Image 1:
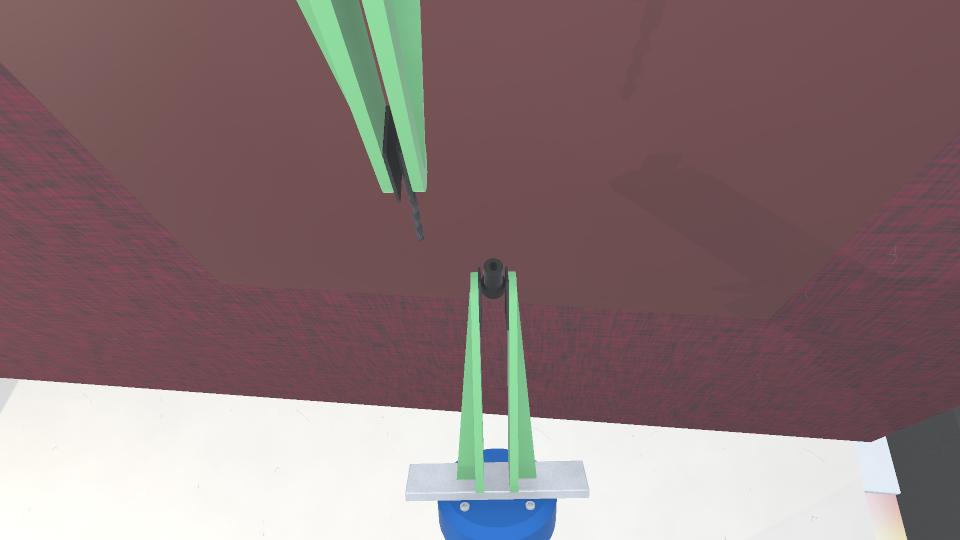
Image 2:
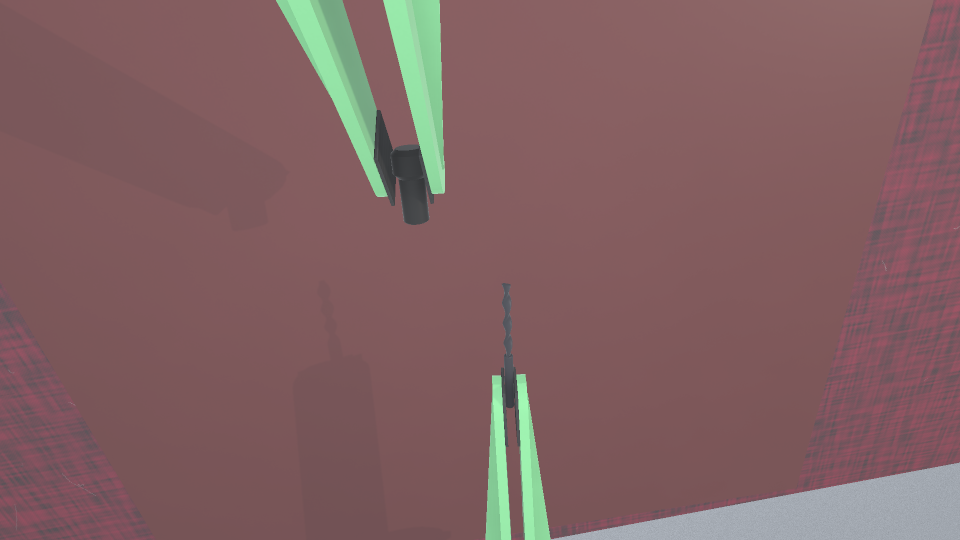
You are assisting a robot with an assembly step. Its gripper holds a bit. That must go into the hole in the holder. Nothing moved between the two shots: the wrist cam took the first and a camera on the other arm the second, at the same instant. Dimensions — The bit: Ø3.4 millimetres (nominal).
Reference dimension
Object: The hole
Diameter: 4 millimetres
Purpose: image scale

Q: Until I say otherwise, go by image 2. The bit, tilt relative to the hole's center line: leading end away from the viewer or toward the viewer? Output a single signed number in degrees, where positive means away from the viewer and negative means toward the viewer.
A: -2.3

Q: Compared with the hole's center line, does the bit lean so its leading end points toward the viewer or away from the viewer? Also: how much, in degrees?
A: toward, 2.3°

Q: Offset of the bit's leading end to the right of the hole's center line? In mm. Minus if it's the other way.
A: +28.2

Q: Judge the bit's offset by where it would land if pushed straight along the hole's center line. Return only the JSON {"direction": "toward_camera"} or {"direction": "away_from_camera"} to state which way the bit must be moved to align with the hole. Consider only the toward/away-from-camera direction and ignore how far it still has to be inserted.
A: {"direction": "away_from_camera"}

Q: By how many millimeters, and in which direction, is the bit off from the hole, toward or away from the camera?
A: 2.0 mm toward the camera
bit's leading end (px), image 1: (420, 239)
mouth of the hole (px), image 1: (493, 266)
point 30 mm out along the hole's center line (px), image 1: (493, 230)
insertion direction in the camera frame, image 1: [0.02, 0.44, 0.90]
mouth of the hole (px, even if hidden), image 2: (416, 220)
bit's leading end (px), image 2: (506, 284)
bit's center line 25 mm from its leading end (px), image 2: (508, 343)
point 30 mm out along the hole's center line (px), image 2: (426, 301)
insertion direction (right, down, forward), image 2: [-0.06, -0.90, -0.43]
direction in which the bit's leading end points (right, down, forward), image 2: [-0.05, -0.89, -0.46]
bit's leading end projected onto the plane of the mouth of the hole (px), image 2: (503, 216)
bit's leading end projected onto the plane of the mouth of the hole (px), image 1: (427, 267)

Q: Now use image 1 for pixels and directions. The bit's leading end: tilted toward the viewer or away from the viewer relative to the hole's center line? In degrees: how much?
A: toward, 2.2°

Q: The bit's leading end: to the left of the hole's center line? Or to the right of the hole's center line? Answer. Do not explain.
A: left

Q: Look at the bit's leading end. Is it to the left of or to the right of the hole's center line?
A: left
